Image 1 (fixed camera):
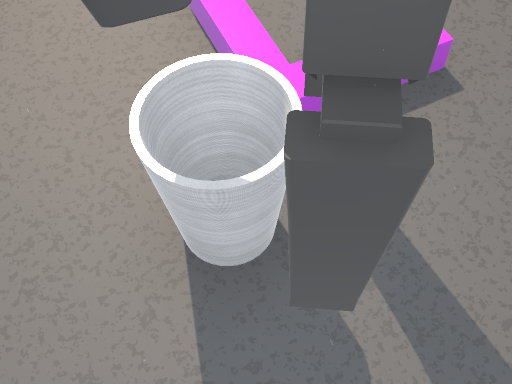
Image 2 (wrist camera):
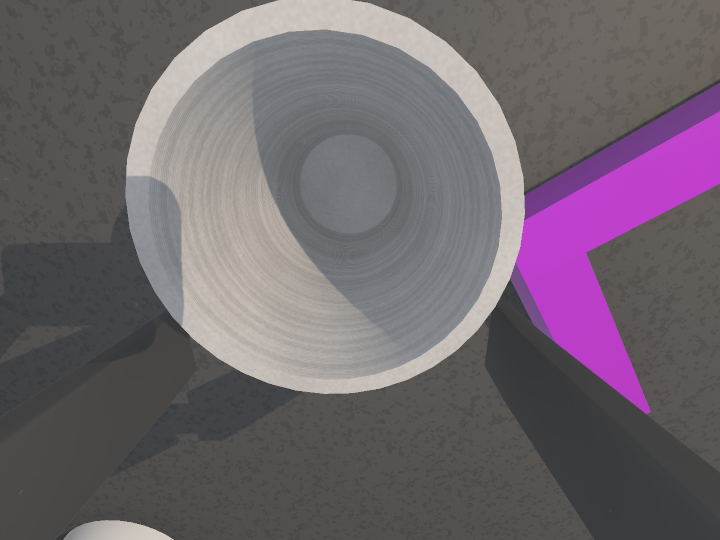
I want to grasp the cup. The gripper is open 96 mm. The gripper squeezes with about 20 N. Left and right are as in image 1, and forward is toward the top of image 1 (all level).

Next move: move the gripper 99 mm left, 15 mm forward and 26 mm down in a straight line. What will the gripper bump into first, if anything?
Nothing
